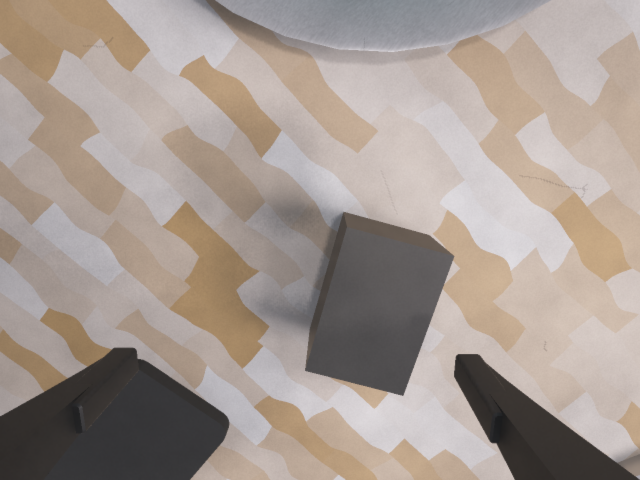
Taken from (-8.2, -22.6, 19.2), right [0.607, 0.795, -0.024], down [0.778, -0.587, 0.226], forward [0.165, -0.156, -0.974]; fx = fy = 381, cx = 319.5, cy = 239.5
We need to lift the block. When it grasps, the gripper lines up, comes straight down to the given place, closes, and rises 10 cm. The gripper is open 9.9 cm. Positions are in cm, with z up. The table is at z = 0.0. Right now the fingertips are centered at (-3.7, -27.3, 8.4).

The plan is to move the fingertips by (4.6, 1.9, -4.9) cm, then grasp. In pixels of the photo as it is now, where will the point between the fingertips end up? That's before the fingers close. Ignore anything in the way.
(399, 356)

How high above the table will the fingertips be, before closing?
3.5 cm

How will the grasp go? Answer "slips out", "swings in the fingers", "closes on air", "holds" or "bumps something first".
holds

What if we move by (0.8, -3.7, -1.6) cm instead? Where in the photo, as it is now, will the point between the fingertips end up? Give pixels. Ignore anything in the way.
(233, 409)

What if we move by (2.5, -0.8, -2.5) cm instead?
(324, 384)
